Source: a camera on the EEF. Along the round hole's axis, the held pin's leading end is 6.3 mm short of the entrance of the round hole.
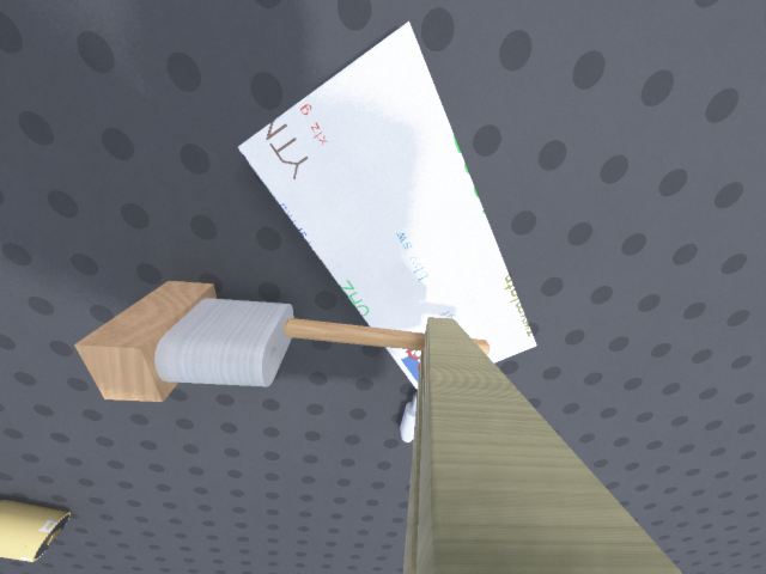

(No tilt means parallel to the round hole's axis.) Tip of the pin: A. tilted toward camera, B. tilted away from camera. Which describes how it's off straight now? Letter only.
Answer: A
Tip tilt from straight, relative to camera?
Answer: 3° toward the camera.
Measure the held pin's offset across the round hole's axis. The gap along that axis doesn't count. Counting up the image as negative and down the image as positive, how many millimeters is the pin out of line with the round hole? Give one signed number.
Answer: -9.5 mm
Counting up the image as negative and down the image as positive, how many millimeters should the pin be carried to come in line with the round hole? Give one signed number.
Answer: +9.5 mm
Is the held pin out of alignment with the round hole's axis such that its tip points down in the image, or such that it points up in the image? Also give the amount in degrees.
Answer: Up, 2 degrees
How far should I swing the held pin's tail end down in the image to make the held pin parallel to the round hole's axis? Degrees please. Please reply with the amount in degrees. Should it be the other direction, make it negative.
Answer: -2
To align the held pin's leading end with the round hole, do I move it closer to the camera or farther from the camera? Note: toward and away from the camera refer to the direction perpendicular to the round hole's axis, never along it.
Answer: Farther
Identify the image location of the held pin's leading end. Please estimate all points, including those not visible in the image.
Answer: [285, 327]
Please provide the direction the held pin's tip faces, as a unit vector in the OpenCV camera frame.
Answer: [-0.99, -0.12, -0.11]
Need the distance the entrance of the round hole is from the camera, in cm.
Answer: 11.1 cm
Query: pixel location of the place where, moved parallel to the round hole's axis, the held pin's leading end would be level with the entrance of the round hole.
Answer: [265, 325]
